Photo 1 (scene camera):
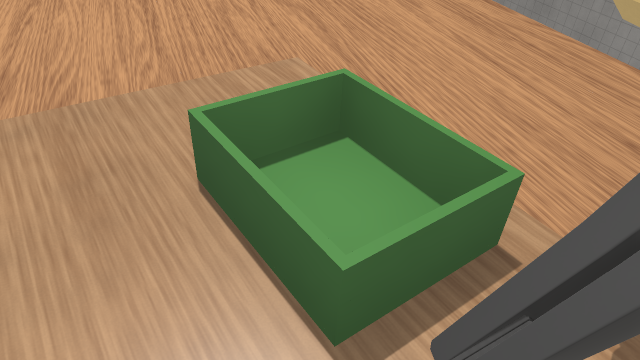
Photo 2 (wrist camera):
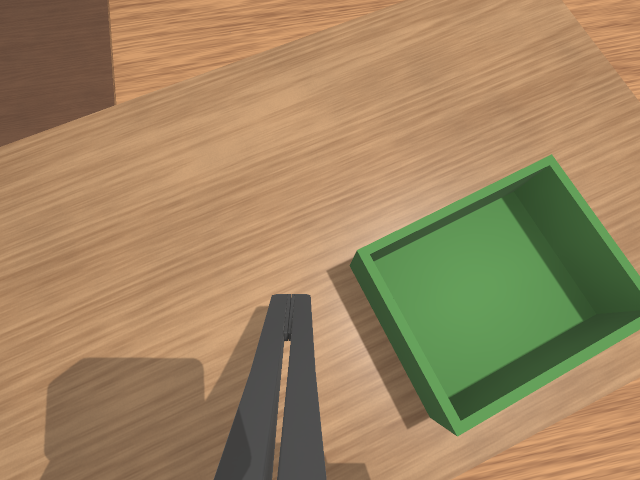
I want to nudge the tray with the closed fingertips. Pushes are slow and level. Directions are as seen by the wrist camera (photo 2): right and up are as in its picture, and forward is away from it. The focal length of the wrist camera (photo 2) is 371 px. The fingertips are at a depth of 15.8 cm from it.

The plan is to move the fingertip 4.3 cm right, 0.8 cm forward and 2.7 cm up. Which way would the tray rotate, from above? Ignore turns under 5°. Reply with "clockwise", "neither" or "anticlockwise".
clockwise
